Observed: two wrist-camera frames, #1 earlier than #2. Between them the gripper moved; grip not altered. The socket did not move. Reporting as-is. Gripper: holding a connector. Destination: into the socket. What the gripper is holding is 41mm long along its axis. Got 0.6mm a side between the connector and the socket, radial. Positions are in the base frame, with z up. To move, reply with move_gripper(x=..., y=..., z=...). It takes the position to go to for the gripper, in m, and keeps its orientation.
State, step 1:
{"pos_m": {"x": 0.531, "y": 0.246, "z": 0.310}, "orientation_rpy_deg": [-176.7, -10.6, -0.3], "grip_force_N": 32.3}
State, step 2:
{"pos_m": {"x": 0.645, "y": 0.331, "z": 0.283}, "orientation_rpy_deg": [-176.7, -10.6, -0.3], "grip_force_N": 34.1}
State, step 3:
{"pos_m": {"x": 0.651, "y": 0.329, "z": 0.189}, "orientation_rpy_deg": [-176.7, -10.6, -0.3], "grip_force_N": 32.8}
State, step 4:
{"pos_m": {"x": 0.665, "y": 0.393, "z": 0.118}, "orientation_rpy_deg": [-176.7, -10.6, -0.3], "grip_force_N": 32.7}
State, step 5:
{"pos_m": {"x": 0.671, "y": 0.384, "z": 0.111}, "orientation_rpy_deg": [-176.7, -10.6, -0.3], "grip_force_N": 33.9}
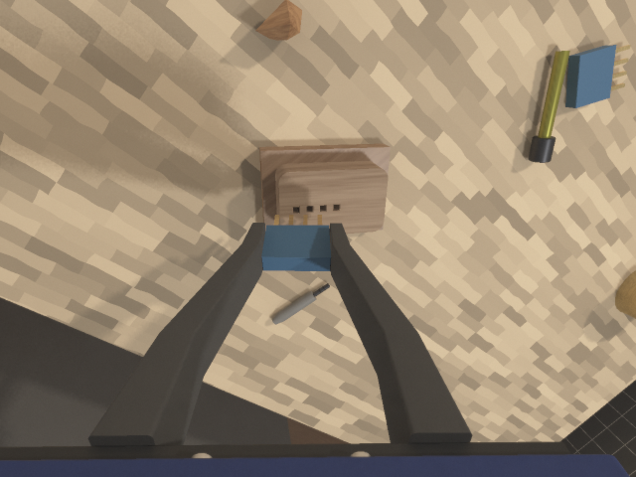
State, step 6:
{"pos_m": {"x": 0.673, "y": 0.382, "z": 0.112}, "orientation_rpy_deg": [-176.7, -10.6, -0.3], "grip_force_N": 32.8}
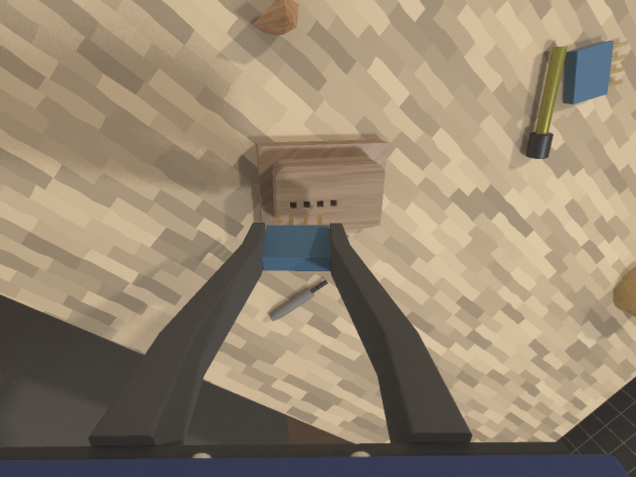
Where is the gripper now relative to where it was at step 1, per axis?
{"x": 0.142, "y": 0.136, "z": -0.198}
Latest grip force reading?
32.8 N
